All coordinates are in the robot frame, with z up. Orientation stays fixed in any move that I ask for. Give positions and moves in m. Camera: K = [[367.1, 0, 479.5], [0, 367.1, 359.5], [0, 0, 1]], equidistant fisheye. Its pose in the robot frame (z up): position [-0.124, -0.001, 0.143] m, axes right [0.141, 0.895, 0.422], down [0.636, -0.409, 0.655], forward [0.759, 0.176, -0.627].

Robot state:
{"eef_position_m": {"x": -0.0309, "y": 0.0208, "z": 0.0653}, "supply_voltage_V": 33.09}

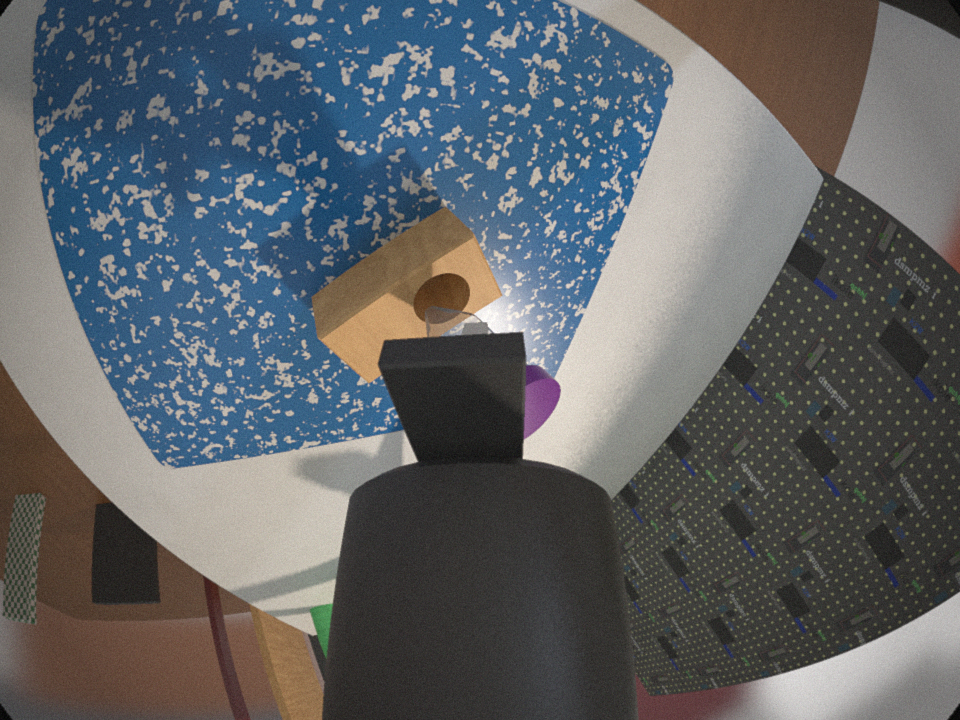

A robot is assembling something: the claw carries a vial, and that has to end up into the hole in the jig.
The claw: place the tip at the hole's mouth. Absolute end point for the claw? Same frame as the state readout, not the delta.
{"x": -0.0333, "y": 0.0269, "z": 0.0637}
